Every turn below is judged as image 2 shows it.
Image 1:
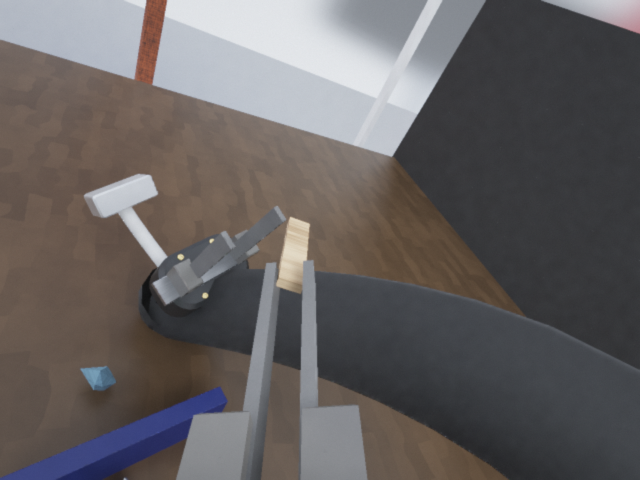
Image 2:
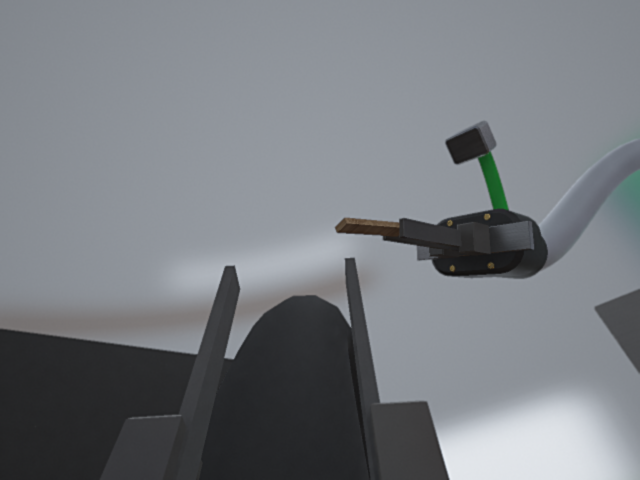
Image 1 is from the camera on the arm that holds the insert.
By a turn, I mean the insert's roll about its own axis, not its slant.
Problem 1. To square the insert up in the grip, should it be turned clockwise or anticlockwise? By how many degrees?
Clockwise, 25.2°
